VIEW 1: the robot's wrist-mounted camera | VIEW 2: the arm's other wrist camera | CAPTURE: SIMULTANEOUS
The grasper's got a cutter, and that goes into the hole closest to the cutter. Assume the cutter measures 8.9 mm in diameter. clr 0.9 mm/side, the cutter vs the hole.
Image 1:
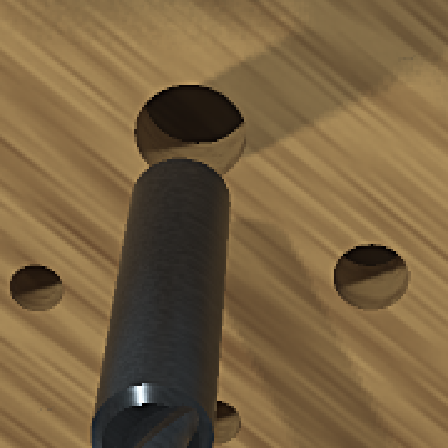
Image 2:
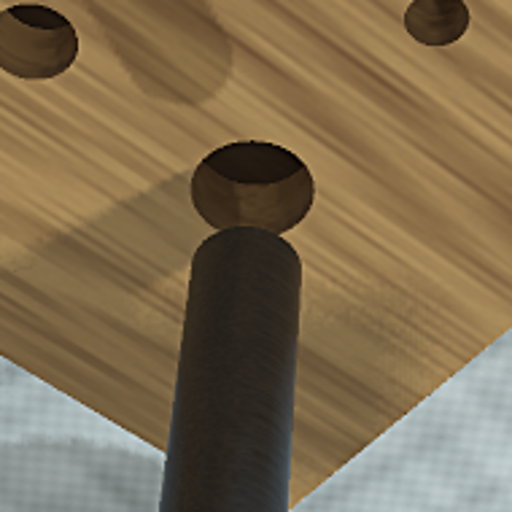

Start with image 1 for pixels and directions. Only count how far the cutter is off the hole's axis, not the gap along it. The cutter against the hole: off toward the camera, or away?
away
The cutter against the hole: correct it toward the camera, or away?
toward the camera
